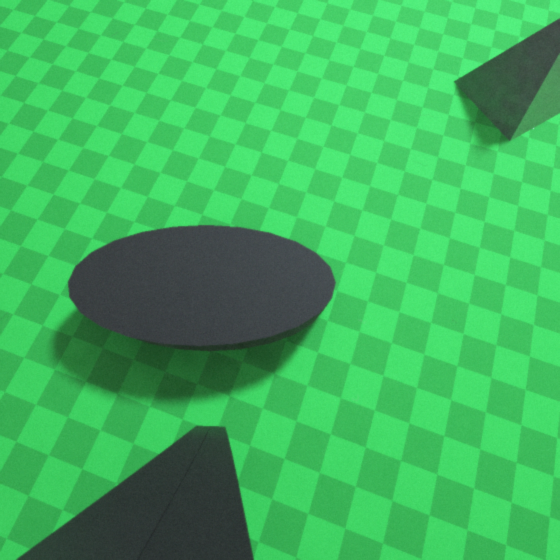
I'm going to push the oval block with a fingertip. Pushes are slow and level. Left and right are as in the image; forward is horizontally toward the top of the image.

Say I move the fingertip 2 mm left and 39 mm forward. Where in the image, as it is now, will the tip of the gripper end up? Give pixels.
(211, 312)

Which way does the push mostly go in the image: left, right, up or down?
up

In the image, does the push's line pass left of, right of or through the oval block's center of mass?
Through it

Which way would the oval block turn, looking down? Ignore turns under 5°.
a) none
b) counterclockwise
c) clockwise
a
